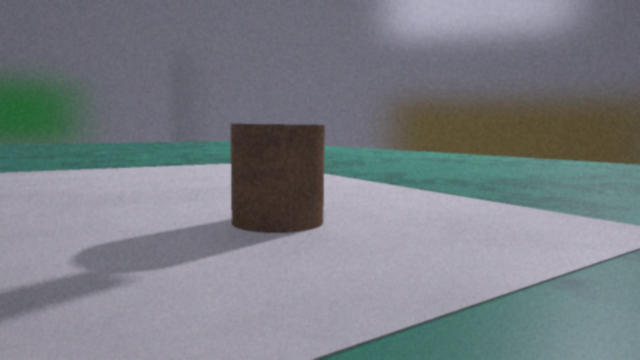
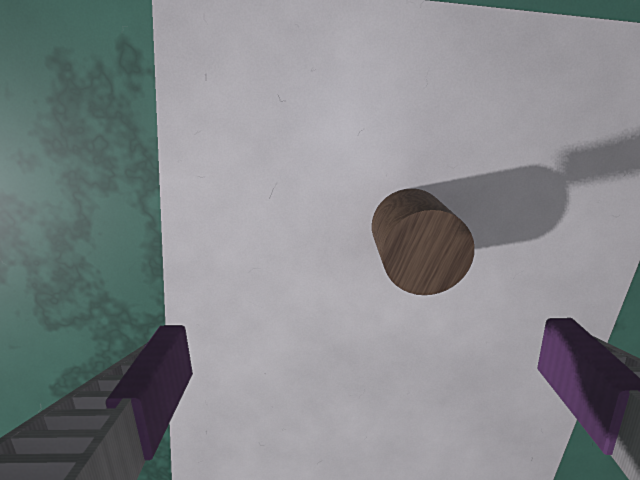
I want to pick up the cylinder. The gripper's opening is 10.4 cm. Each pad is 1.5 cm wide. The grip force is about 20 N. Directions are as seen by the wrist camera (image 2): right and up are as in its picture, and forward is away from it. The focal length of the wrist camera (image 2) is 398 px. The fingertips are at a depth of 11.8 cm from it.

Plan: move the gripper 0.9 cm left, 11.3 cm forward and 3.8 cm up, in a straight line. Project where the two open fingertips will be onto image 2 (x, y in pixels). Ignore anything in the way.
(238, 232) and (417, 227)

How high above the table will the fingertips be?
0.3 cm

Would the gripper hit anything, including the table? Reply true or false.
true

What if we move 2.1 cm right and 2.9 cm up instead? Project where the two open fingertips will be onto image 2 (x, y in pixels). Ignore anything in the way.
(261, 253) and (613, 245)

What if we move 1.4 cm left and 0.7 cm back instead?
(131, 357) and (504, 351)

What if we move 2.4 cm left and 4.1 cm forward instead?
(163, 322) and (423, 317)

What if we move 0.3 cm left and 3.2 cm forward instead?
(209, 326) and (484, 321)
